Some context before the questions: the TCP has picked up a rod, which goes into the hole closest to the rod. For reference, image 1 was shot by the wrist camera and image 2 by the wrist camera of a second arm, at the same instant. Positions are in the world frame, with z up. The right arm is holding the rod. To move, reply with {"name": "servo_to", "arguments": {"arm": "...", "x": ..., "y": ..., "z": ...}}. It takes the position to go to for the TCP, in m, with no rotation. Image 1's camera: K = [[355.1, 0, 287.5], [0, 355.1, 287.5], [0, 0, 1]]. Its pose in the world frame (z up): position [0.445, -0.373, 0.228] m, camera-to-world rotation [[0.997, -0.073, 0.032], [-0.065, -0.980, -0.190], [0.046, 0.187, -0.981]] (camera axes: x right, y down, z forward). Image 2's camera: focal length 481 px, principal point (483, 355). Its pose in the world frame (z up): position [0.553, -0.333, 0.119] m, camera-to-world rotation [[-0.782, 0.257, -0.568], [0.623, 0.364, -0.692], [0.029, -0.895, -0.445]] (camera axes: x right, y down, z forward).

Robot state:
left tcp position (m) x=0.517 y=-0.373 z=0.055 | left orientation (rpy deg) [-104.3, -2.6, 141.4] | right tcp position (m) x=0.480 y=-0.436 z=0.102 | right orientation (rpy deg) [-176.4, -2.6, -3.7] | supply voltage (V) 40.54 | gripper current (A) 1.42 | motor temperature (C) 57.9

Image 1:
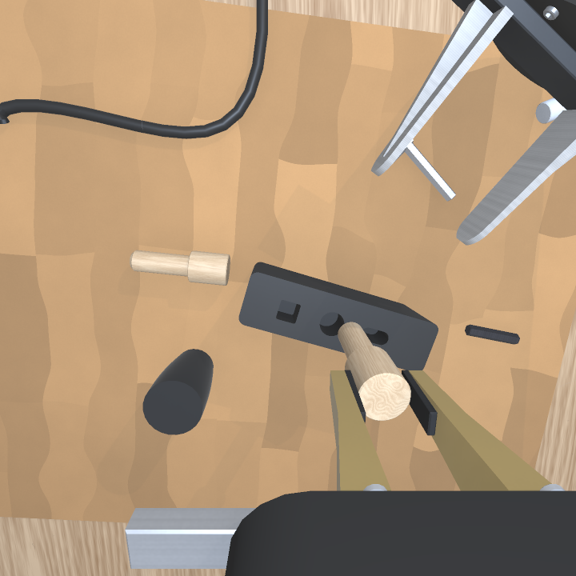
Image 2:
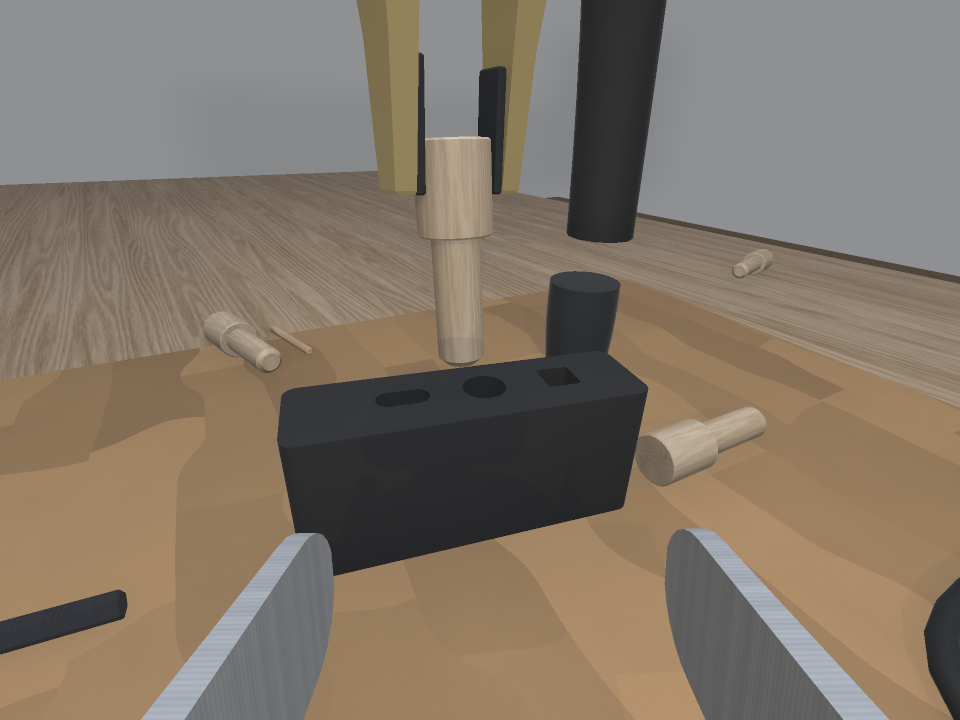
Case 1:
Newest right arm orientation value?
[-176.4, -2.6, -3.7]
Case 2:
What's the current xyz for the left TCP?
x=0.517 y=-0.373 z=0.055
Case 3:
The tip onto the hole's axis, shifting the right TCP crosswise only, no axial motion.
{"name": "servo_to", "arguments": {"arm": "right", "x": 0.473, "y": -0.434, "z": 0.102}}
